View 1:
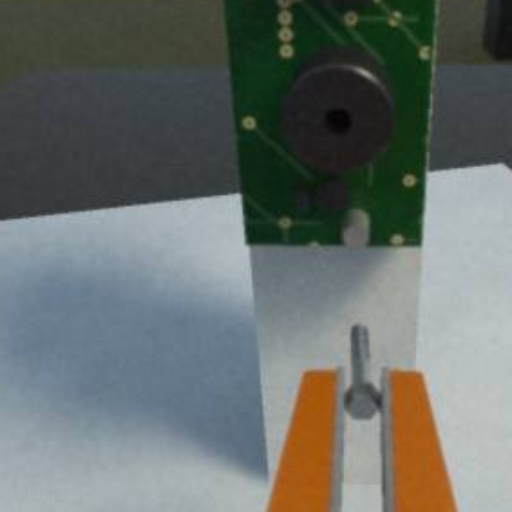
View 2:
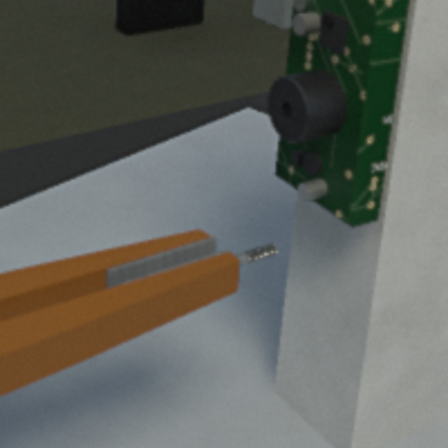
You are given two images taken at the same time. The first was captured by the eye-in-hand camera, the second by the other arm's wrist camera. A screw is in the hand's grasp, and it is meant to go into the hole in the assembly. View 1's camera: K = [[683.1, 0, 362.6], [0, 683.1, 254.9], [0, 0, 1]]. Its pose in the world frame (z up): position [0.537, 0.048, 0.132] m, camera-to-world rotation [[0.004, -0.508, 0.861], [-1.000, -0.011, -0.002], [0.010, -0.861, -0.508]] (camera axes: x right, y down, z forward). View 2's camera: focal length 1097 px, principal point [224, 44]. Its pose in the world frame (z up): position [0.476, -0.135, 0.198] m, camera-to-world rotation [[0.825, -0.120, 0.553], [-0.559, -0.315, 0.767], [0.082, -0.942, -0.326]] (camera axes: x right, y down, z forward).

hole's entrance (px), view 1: [338, 121]
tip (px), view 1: [359, 330]
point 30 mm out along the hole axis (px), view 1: [327, 220]
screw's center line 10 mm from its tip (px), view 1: [361, 370]
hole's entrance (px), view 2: [286, 109]
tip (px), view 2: [274, 248]
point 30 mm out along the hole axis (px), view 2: [179, 130]
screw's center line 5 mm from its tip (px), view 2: [258, 253]
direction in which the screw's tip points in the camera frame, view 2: [0.80, -0.13, 0.58]
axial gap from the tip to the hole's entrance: 1.9 mm
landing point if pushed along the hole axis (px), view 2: [280, 247]
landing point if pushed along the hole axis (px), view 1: [359, 323]
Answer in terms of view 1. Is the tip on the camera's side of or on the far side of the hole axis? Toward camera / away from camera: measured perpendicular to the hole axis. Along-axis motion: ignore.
far side
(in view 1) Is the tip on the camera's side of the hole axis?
no
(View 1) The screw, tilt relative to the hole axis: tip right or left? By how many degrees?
2 degrees left
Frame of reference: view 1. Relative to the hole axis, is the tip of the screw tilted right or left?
left
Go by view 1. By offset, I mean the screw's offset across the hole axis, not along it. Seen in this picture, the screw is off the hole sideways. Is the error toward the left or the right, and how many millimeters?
Toward the right, 4.6 mm
